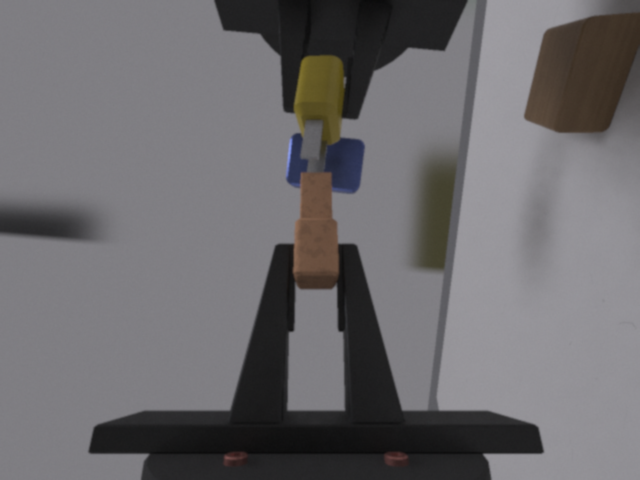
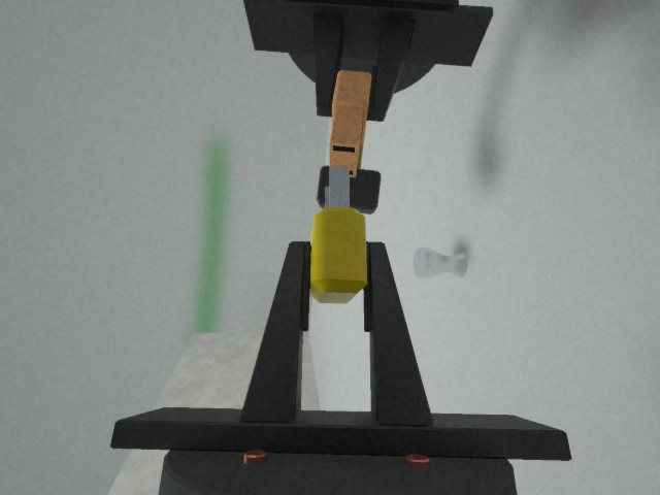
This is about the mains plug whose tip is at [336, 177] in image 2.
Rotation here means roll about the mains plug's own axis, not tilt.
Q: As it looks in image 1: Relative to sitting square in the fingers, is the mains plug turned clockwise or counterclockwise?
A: counterclockwise

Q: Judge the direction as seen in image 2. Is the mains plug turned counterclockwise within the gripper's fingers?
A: no

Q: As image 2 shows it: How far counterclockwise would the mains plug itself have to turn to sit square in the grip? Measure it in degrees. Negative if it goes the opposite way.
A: 8

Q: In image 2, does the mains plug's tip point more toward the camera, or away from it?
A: away
